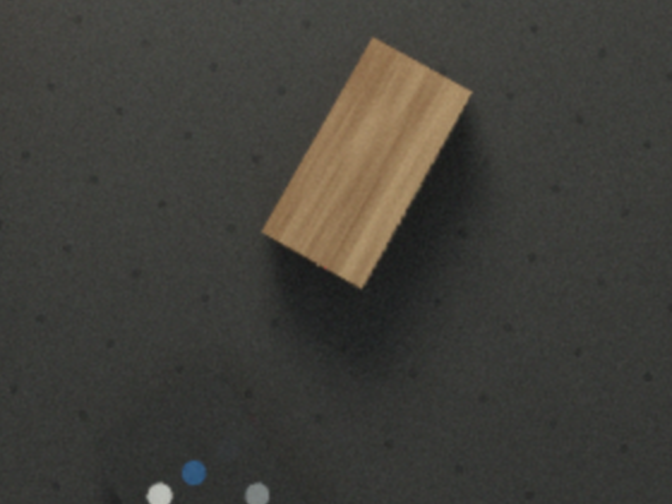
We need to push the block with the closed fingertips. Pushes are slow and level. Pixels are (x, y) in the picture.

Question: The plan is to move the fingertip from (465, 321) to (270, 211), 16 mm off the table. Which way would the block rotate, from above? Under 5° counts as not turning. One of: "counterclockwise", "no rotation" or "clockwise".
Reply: clockwise

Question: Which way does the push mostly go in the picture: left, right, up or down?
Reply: left
